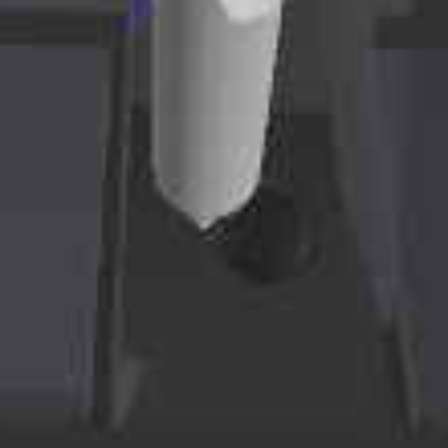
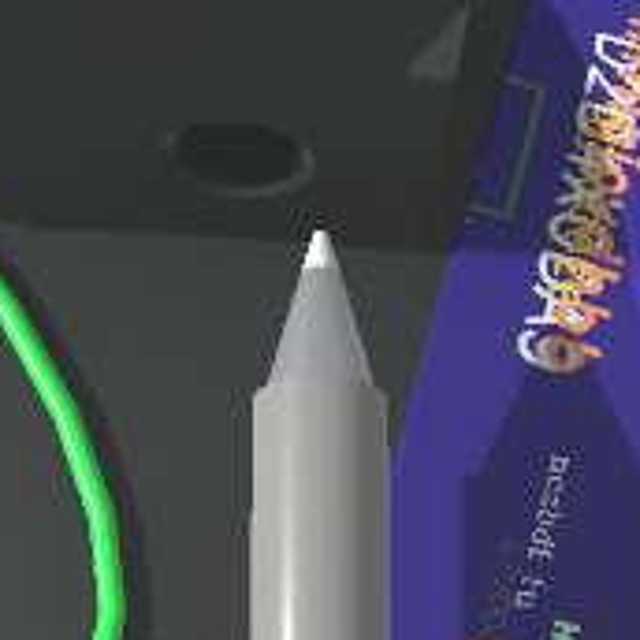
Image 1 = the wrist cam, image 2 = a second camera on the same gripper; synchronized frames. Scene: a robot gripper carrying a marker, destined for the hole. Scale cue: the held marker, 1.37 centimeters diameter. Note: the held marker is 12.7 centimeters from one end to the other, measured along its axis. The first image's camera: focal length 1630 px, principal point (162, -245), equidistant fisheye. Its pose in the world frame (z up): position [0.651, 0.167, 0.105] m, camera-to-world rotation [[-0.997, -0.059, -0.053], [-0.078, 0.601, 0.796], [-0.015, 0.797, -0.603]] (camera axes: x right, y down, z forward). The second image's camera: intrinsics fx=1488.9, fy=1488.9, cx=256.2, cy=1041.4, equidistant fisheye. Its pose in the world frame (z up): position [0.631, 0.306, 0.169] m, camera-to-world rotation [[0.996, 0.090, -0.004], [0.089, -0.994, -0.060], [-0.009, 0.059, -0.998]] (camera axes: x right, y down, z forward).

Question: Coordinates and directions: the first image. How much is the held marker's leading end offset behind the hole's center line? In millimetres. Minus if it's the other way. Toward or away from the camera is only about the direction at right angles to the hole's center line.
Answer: -5.9
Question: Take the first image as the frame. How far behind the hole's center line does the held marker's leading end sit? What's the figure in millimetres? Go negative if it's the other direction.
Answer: -5.9
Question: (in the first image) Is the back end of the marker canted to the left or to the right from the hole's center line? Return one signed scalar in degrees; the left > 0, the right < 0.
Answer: 4
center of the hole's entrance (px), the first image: (263, 230)
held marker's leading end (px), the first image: (203, 223)
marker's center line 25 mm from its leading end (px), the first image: (207, 152)
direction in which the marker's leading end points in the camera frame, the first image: [0.00, 0.61, 0.79]
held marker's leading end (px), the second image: (320, 234)
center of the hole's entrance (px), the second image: (236, 161)
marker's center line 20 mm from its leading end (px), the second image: (320, 403)
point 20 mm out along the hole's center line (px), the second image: (219, 317)
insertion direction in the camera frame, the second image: [0.09, -0.99, -0.06]
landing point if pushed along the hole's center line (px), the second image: (328, 155)
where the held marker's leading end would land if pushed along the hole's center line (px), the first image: (196, 247)
